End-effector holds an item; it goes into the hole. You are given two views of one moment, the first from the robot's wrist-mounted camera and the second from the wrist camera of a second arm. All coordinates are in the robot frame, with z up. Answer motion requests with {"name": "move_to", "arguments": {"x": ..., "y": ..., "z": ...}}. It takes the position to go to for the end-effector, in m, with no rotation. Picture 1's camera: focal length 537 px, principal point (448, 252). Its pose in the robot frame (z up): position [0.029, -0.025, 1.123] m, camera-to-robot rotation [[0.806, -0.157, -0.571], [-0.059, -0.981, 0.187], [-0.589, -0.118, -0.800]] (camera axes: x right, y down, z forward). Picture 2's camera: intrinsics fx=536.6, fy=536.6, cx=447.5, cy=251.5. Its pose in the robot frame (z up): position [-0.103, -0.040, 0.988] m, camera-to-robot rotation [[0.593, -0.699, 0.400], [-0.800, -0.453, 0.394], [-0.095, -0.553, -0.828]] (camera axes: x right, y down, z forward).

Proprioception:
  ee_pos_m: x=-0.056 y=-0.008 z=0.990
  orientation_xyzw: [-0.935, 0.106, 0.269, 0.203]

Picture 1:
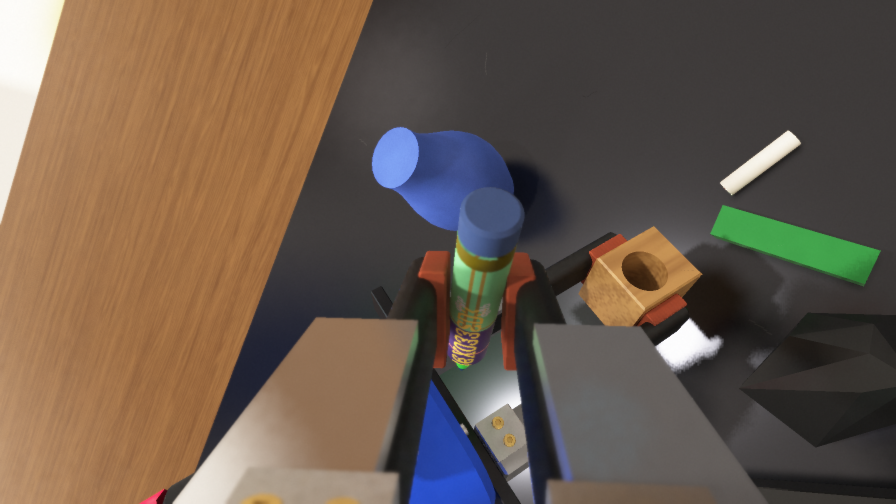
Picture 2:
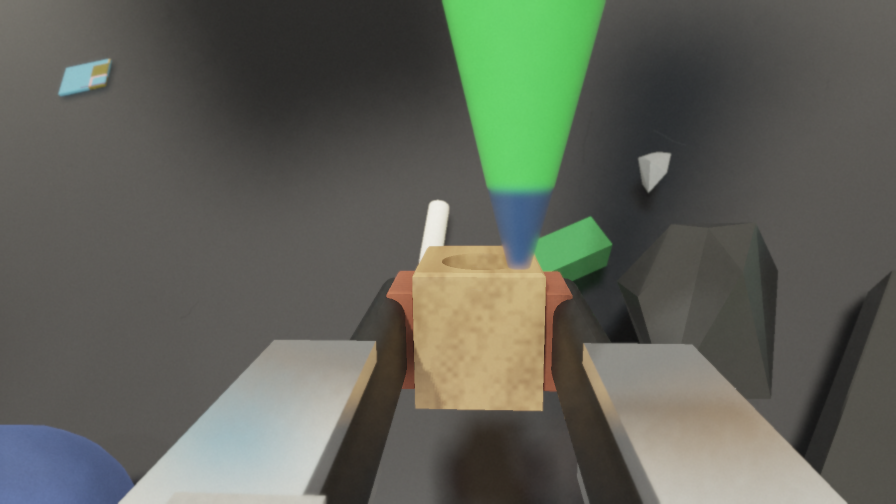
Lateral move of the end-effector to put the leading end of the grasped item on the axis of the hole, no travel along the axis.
{"name": "move_to", "arguments": {"x": 0.002, "y": 0.039, "z": 0.915}}
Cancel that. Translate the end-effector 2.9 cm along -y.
{"name": "move_to", "arguments": {"x": -0.056, "y": -0.037, "z": 0.990}}
